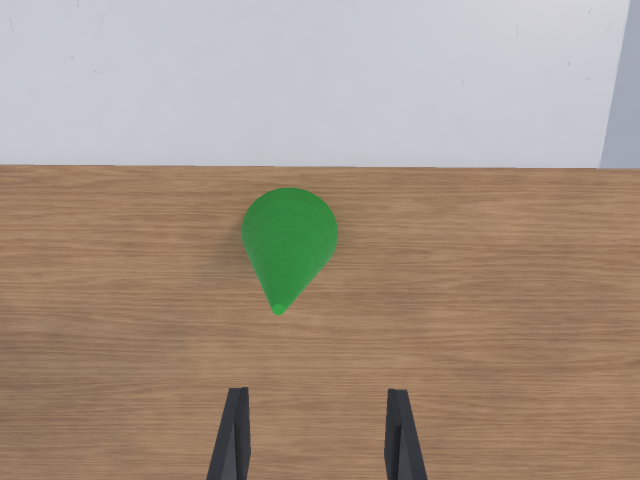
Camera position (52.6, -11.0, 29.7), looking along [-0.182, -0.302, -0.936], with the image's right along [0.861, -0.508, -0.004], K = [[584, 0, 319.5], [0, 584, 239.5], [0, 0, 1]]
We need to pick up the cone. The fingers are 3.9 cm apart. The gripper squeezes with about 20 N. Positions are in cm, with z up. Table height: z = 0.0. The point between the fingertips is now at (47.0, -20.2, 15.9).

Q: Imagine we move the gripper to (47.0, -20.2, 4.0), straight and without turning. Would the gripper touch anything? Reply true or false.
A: true
